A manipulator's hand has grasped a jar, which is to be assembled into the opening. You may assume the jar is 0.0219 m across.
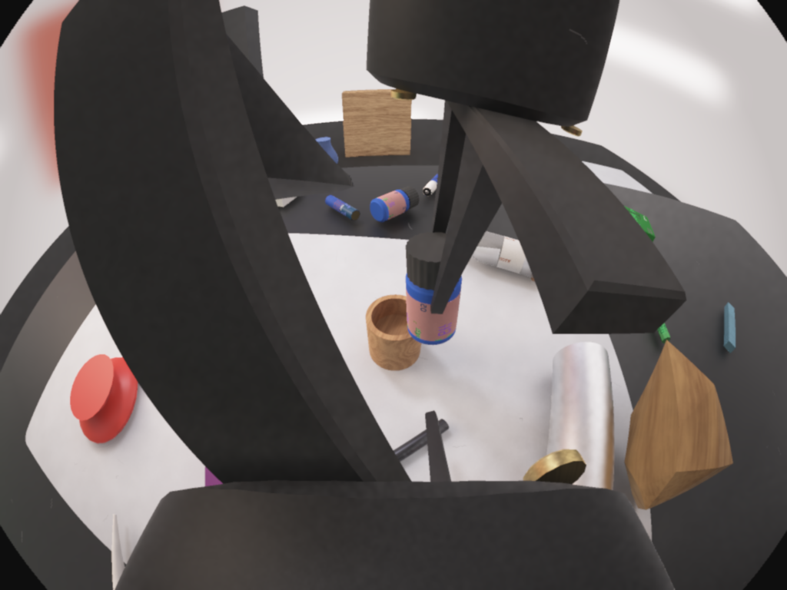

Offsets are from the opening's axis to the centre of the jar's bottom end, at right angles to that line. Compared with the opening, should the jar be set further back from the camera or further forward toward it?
Further back
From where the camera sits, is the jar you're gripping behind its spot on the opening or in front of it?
In front
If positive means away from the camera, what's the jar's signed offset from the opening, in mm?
-8.5 mm
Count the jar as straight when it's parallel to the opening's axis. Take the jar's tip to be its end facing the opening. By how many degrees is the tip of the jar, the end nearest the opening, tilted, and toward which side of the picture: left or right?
4° to the right
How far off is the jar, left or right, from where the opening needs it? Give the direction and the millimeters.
17.5 mm right
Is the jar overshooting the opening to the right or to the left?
right
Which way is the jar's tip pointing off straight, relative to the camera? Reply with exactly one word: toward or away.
toward
